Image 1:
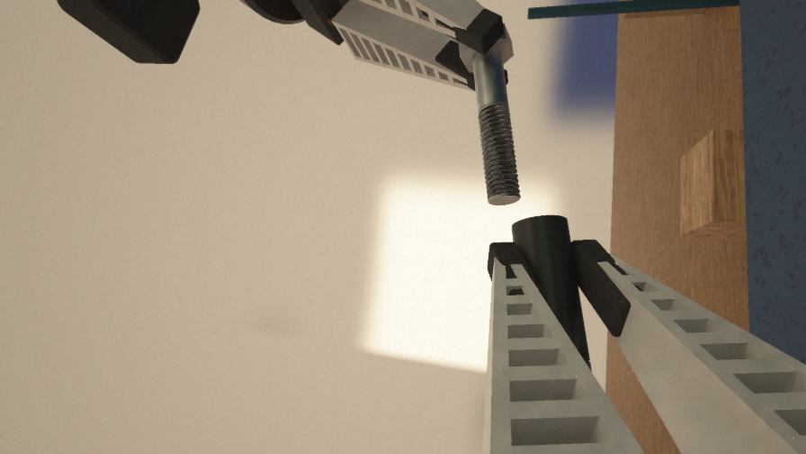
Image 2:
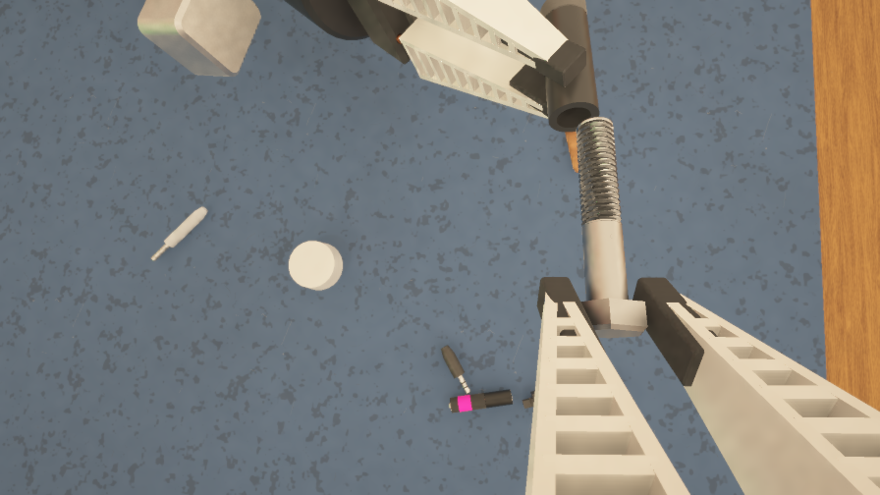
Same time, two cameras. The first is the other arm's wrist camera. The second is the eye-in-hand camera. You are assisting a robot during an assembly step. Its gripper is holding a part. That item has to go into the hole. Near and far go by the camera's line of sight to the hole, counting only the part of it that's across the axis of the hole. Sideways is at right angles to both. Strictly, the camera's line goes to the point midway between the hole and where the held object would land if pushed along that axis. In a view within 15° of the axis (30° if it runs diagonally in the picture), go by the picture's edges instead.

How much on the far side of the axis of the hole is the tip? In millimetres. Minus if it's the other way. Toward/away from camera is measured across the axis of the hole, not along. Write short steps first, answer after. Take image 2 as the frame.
Image 2: tip at (594, 127), hole at (573, 118)
Image 1: tip at (504, 200), hole at (538, 224)
Let g be the gap along the axis, d the offset away from image 2's camera, and s the offset to the right in image 2
s ≈ 6.4 mm
In image 2 it looks 4.2 mm out along the axis: 0.83 g + 0.56 d - 0.01 s = 4.2
In image 1 it looks -10.6 mm across the axis (right is positive): 0.91 d - 0.4 s = -10.6
Solving: g = 11.1 mm, d = -8.8 mm
So: -8.8
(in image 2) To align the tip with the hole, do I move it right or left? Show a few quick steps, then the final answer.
Tip at (594, 127), hole at (573, 118)
Gap along the axis ≈ 11.1 mm
Pushed straight in, it lands at (590, 99)
Its miss has a component of 19.4 px right
Scale that way ≈ 3.01 px/mm
Offset = 19.4 / 3.01 = 6.4 mm
So: left
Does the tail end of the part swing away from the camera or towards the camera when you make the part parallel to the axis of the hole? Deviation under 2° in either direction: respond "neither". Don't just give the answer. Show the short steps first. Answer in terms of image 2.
If it were straight, the part would be seen about 57° from end-on
It's seen about 56° from end-on
Its tail end leans 57 - 56 = 1° towards the camera, so its tip points away from the camera
So: neither
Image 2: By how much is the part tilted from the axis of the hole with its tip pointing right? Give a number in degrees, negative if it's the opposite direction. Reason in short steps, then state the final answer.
Tip at (594, 127)
50 mm back along its center line: (604, 270)
If it were straight, that would be at (611, 270)
The difference has a component of 6.5 px left
At about 3.59 px/mm, that's 6.5 / 3.59 = 1.8 mm
Its tail end leans asin(1.8 / 50) = 2° that way, so its tip points right
So: +2
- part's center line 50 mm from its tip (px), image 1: (489, 80)
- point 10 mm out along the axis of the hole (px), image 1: (535, 196)
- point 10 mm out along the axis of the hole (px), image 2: (576, 141)
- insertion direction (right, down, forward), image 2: [0.01, -0.95, 0.30]
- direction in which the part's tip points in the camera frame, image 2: [0.05, -0.95, 0.31]
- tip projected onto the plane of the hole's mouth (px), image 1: (507, 230)
